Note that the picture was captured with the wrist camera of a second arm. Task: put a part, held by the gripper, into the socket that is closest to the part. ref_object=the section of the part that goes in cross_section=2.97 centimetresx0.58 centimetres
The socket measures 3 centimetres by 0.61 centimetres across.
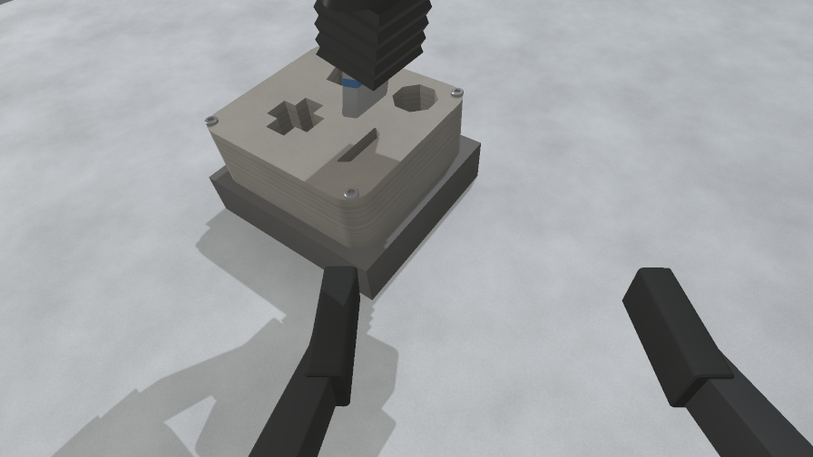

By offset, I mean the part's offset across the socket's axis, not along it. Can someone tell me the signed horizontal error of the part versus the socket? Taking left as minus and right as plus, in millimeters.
+6.2 mm
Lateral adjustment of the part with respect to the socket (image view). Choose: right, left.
Left
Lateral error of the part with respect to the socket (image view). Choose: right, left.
Right
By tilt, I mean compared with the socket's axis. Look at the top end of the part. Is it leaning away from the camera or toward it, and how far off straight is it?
Toward the camera, 9 degrees
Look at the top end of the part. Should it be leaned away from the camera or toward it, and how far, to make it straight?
Away from the camera, 9 degrees
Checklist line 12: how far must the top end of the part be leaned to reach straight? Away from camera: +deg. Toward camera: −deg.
9°
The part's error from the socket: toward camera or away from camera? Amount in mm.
Away from camera, 6.5 mm.
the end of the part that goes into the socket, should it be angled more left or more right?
right
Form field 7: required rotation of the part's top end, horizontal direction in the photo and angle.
Left, 9°
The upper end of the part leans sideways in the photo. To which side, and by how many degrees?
Right, 9°
